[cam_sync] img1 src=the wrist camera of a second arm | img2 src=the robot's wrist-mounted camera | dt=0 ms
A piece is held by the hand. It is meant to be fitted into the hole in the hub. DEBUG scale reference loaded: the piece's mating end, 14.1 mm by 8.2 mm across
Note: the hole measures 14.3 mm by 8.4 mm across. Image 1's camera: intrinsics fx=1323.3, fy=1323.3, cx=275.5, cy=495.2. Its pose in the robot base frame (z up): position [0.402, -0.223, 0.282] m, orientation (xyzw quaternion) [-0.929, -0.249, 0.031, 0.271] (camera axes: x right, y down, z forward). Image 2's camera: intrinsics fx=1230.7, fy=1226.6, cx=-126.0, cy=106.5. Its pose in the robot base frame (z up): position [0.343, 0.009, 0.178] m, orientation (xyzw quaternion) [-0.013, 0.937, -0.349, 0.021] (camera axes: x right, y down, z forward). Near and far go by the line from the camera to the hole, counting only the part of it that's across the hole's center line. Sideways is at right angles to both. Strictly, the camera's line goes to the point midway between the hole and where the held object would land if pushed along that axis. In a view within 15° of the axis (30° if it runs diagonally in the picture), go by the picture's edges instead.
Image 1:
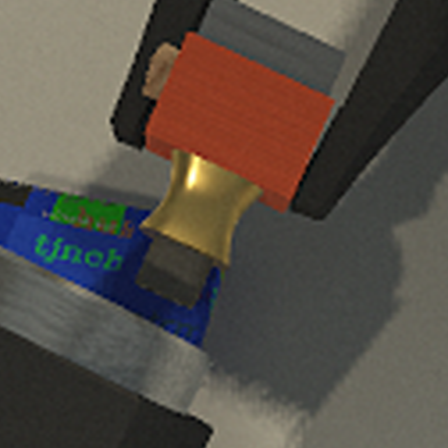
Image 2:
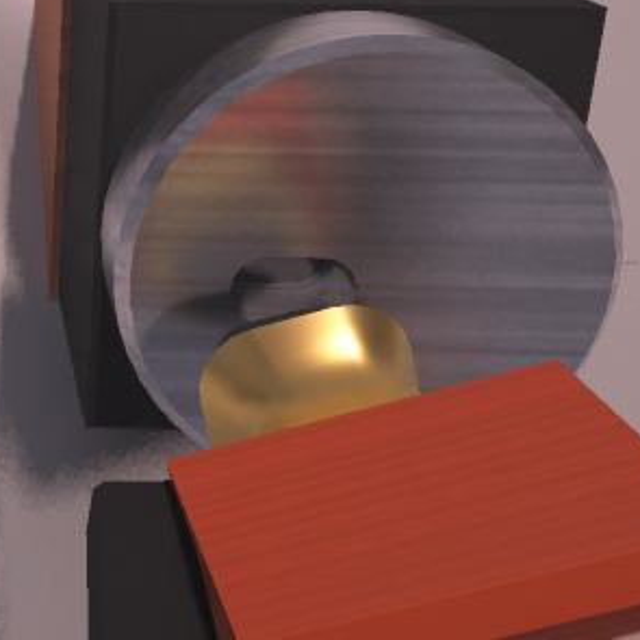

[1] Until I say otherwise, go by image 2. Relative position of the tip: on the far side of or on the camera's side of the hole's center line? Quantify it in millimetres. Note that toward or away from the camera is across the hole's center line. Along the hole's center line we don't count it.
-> far side, 1.3 mm
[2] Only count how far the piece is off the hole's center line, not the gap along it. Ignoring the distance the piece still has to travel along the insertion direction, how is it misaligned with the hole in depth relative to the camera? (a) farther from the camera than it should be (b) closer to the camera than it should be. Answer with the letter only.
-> a
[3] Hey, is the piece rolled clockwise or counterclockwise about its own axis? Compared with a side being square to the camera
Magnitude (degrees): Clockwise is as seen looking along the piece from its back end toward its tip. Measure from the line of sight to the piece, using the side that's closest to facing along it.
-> clockwise, 17°
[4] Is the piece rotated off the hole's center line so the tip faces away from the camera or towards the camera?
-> towards
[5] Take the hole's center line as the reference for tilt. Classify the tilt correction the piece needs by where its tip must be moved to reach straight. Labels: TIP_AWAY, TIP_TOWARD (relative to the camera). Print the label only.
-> TIP_AWAY
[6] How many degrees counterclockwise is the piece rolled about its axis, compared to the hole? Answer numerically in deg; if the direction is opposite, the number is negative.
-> +17
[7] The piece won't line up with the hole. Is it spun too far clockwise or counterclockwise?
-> It's spun 17° too far counterclockwise.
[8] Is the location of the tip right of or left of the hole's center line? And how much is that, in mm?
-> left, 4.8 mm
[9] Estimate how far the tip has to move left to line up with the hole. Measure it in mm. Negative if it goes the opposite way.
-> -4.8
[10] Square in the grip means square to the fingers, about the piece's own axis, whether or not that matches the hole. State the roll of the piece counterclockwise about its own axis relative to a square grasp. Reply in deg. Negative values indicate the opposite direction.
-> +17
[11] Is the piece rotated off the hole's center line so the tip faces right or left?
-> left
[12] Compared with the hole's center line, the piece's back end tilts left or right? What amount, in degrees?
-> right, 2°
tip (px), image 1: (163, 296)
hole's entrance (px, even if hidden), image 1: (131, 315)
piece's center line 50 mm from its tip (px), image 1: (255, 85)
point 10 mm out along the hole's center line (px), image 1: (151, 274)
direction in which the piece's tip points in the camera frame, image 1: [-0.40, 0.91, 0.03]
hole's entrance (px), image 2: (293, 290)
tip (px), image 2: (276, 347)
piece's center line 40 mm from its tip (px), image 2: (432, 588)
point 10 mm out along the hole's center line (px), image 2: (318, 330)
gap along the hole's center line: 7.0 mm
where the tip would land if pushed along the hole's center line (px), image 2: (260, 318)
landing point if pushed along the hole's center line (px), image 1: (149, 325)
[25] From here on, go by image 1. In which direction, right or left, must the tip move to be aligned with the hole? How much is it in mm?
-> left, 4.4 mm
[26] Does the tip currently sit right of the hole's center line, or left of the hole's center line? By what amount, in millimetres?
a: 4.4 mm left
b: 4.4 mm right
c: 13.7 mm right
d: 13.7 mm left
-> b
